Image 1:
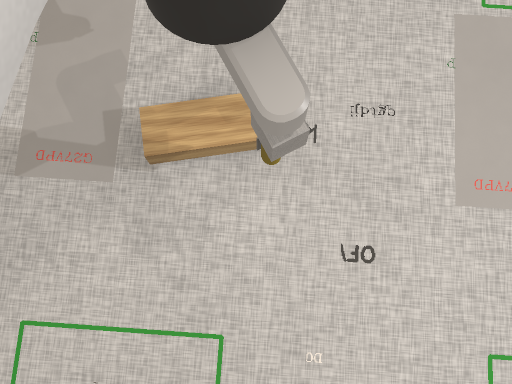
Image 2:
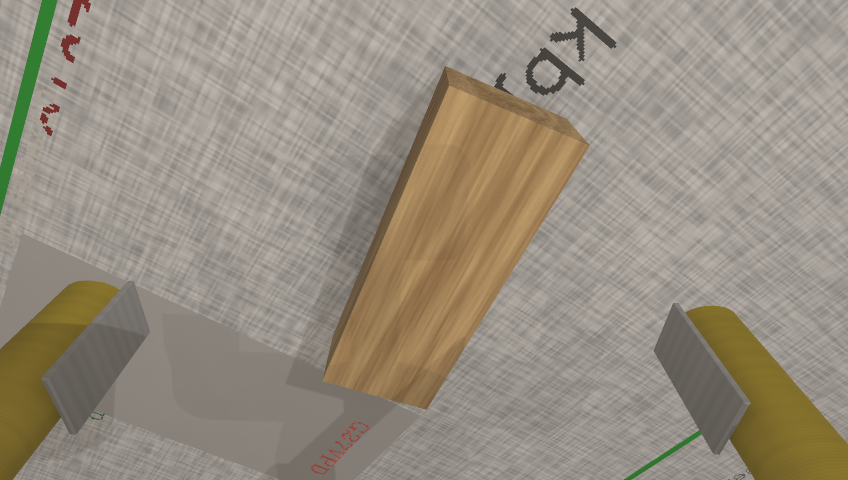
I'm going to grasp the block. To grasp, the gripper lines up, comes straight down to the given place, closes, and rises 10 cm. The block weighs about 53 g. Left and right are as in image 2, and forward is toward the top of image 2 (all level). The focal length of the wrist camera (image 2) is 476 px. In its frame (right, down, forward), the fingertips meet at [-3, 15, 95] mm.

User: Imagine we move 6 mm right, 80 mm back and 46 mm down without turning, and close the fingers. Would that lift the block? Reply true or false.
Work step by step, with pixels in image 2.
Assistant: Open fingertips: [288, 397] and [569, 406]
Their height above the table: 16 mm
Way in: clear.
The fingers overlap it by 7 mm from their tips.
They only catch its edge, so the first finger pushes it aside.
Answer: false

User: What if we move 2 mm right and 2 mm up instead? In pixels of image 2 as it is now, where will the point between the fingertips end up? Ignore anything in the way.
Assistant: [417, 324]

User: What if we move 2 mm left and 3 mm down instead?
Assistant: [395, 306]
